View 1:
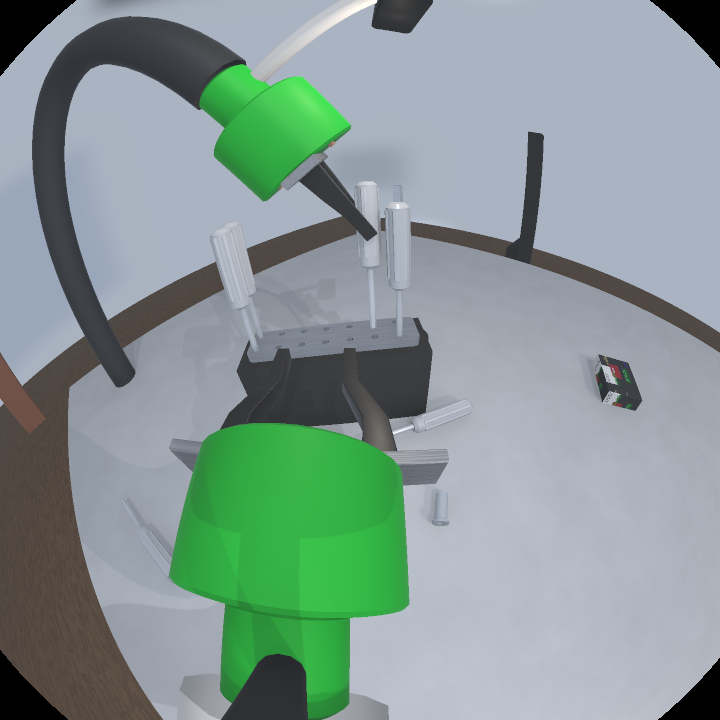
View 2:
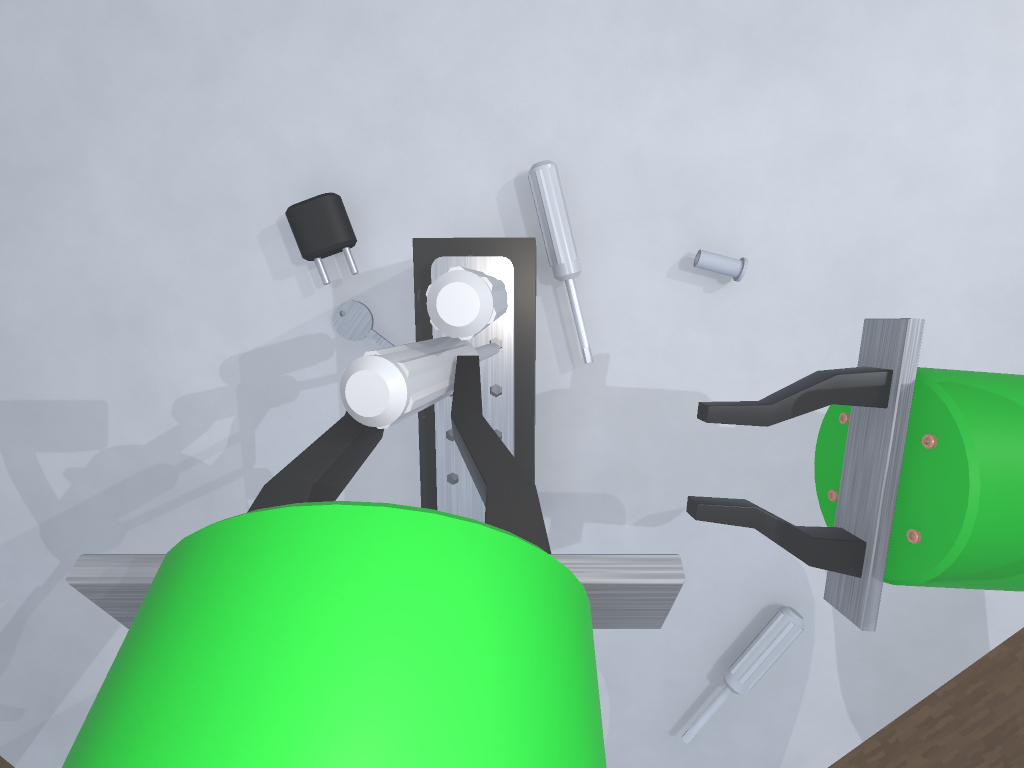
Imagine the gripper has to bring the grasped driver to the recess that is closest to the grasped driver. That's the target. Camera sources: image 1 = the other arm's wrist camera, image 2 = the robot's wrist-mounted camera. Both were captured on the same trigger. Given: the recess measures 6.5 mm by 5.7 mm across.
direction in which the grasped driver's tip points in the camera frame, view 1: [0.05, 0.86, 0.51]
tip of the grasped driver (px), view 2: (494, 348)
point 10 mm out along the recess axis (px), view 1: (374, 327)
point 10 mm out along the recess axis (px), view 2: (493, 346)

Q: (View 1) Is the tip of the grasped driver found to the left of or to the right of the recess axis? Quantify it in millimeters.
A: 1.0 mm left

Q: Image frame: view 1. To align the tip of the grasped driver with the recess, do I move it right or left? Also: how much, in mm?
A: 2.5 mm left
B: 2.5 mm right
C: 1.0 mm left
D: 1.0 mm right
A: D
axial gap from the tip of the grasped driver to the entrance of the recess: 10.1 mm
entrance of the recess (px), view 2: (495, 344)
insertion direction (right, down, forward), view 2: [0.05, -0.18, 0.98]
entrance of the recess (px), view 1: (374, 336)
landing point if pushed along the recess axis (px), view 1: (373, 337)
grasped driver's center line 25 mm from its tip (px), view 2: (479, 354)
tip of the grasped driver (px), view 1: (373, 327)
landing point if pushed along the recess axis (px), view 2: (495, 346)

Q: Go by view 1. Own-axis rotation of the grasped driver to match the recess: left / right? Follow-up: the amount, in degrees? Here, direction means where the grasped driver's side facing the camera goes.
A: 0°

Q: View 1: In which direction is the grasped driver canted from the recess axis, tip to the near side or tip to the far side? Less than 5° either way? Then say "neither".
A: near side

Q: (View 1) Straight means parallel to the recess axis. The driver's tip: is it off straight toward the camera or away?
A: Toward, by 9°.

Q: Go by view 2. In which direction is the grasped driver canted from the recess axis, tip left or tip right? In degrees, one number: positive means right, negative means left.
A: 9

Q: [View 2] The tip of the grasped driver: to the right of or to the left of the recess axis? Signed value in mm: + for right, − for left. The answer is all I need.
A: 0.1
